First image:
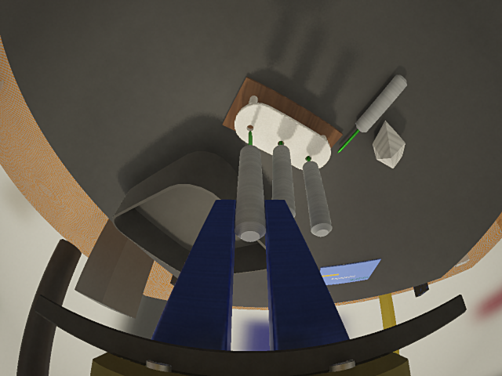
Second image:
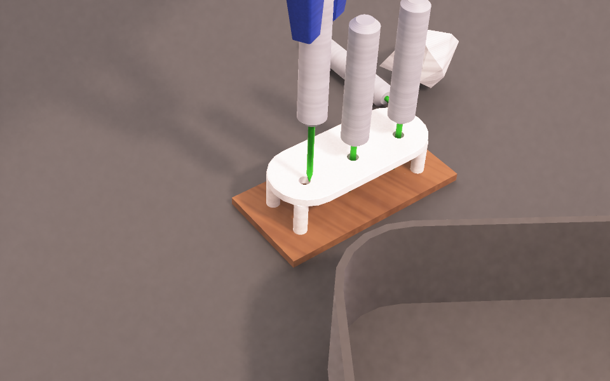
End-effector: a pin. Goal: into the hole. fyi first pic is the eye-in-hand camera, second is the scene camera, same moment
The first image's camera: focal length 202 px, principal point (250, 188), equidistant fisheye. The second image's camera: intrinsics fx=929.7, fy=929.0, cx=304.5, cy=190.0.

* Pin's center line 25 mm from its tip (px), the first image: (250, 152)
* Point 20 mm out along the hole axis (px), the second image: (306, 135)
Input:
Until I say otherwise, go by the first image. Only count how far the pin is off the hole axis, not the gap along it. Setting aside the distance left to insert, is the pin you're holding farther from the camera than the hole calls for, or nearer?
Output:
Farther
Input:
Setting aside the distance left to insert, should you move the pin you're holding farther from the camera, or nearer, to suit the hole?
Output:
Nearer
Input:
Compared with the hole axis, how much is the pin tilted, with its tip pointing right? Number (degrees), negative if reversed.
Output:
-5
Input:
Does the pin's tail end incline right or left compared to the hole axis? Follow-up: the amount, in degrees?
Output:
Right, 5°
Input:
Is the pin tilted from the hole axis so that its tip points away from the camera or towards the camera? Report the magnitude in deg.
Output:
Away, 4°
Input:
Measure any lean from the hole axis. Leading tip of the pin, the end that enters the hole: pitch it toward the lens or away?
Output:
Toward the lens
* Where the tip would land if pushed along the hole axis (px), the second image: (309, 181)
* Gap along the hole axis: 0 mm
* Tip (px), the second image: (309, 181)
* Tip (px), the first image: (250, 130)
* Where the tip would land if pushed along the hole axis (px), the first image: (250, 130)
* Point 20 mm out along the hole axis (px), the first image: (246, 146)
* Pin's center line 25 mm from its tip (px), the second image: (311, 119)
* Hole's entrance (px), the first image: (250, 128)
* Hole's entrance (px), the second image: (304, 180)
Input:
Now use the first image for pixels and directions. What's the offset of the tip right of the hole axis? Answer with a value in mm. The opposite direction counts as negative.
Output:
0
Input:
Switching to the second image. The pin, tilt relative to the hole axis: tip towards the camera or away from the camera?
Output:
Towards
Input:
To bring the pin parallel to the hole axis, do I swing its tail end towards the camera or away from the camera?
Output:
Towards
